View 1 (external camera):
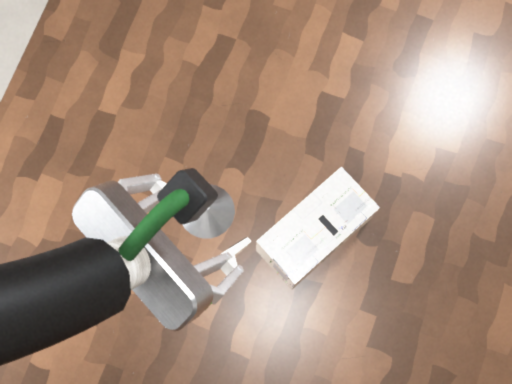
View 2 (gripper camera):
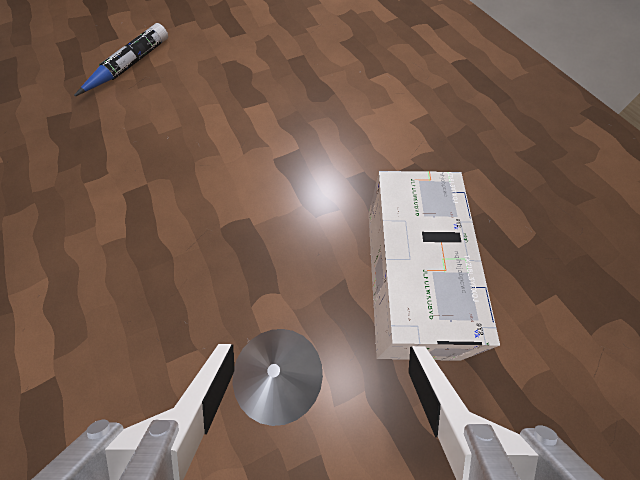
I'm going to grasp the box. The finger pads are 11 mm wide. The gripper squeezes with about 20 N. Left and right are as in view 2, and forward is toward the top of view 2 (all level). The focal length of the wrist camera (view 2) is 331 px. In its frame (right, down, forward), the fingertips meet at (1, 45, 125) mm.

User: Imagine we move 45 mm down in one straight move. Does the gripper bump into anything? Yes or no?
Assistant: No

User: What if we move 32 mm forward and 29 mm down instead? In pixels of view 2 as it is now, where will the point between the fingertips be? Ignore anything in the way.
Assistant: (321, 300)

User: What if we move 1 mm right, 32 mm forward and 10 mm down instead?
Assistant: (323, 286)

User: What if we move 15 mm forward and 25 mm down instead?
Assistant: (321, 332)

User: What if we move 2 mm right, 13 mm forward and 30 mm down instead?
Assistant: (324, 339)
